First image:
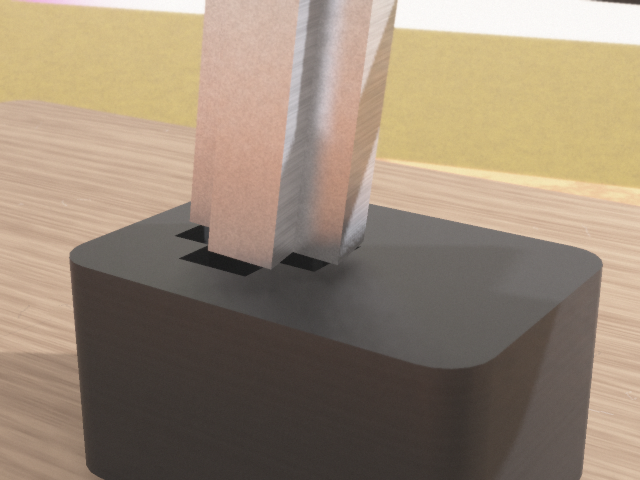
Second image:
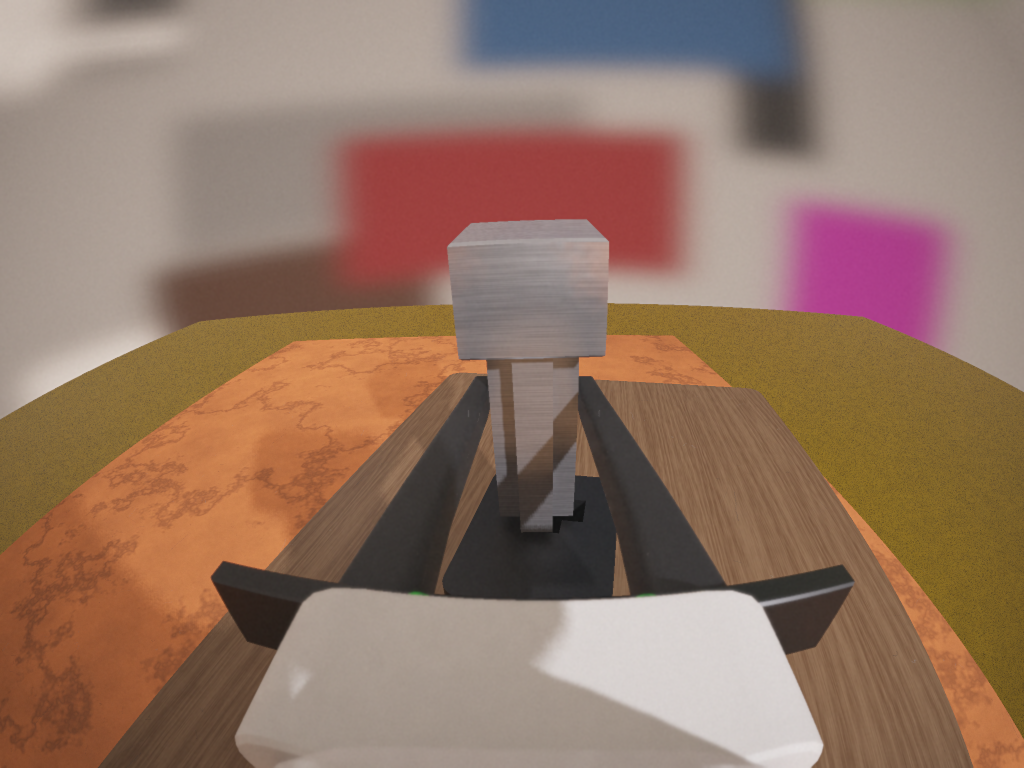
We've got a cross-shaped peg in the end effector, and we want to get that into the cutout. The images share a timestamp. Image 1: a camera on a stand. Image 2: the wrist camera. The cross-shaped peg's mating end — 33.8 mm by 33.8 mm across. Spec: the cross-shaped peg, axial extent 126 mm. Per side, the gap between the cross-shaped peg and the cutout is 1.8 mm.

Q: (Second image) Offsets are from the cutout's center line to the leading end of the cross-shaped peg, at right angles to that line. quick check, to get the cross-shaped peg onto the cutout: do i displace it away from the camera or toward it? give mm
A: away from the camera, 5 mm
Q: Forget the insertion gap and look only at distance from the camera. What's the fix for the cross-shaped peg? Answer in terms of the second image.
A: Move it away from the camera.
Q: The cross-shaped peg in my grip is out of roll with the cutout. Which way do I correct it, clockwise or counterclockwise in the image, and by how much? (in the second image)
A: Clockwise, by 11°.
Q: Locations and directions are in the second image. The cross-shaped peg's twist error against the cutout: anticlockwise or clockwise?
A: The twist error is anticlockwise.
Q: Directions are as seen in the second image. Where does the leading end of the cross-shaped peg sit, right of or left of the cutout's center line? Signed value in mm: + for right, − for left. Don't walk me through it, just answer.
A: -5
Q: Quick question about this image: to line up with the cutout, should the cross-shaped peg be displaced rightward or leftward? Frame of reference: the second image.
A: It should be displaced rightward.
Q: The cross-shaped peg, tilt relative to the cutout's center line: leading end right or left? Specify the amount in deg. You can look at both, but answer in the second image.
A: right, 1 deg
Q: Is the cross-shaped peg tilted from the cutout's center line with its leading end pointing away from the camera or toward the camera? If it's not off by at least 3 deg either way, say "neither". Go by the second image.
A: away
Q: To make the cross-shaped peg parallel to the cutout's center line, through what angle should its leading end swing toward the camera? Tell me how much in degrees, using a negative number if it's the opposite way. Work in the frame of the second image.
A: 8
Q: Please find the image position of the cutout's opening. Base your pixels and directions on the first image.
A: (266, 241)
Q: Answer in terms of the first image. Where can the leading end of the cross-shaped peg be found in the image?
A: (276, 231)
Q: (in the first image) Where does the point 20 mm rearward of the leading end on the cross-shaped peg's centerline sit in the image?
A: (286, 141)
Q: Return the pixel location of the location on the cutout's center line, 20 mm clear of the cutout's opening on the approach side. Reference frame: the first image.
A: (264, 151)
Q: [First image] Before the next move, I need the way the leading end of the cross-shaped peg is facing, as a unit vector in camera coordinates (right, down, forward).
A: [-0.11, 0.90, 0.41]
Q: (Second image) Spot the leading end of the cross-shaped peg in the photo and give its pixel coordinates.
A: (536, 506)
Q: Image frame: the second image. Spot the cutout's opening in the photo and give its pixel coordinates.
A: (546, 507)
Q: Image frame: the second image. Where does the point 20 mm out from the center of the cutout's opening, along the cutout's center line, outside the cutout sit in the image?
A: (547, 473)
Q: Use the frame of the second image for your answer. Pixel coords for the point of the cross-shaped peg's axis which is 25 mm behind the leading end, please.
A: (535, 465)
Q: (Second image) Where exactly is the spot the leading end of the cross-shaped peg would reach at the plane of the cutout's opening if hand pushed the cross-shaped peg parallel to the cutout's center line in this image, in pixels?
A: (536, 513)
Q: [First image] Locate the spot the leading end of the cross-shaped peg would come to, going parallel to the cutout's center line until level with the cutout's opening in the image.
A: (277, 252)
